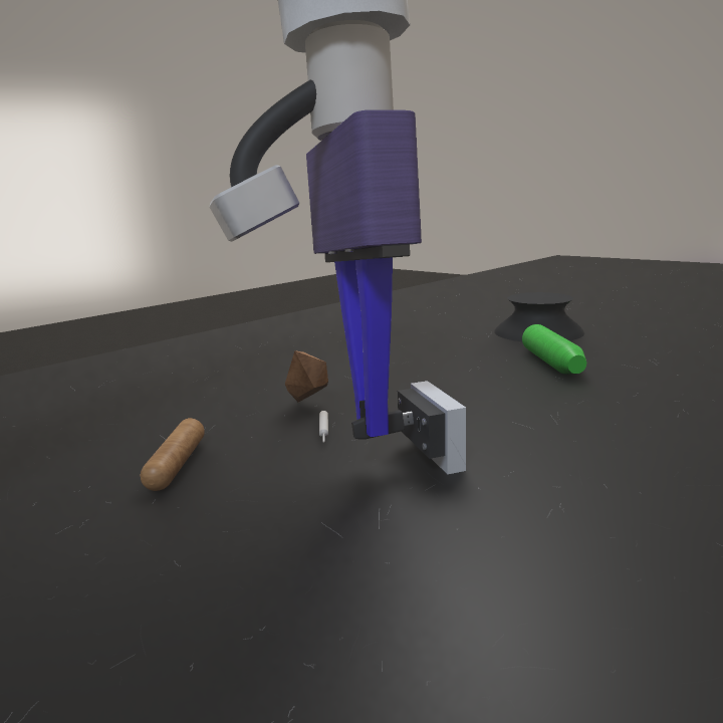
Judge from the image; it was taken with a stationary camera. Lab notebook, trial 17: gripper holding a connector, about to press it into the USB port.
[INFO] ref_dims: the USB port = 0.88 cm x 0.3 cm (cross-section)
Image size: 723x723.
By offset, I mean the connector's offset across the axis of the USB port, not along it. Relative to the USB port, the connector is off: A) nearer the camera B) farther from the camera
B
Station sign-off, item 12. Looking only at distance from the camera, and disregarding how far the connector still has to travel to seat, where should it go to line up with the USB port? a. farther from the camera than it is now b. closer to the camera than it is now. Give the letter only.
b
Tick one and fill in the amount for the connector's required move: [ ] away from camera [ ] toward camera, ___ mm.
Toward camera, 4.9 mm
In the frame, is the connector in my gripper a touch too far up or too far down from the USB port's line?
up
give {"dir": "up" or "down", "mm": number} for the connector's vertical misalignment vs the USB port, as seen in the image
{"dir": "up", "mm": 4.5}
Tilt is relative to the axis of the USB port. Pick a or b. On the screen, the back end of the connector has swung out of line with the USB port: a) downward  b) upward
a
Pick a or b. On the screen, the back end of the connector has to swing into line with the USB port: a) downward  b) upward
b
